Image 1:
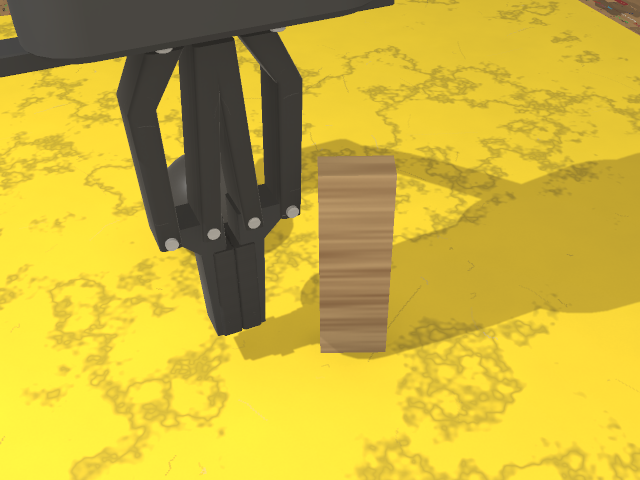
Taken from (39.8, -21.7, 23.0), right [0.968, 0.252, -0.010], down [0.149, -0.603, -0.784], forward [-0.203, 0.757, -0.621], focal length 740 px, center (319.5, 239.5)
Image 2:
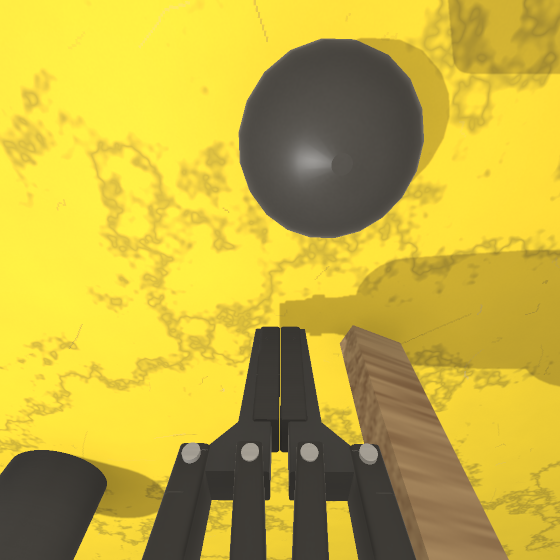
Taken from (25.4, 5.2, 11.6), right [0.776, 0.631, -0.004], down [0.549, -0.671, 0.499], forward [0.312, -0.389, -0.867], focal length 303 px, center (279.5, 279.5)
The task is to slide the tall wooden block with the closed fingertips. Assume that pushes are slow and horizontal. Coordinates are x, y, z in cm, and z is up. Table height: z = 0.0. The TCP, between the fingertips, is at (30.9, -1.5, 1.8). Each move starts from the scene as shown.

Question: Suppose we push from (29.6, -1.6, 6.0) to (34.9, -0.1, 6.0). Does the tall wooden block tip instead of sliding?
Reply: Yes

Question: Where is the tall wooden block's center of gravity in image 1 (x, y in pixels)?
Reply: (354, 261)

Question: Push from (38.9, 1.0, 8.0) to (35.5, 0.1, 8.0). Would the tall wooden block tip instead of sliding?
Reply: Yes.

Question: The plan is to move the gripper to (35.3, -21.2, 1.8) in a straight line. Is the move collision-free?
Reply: Yes.
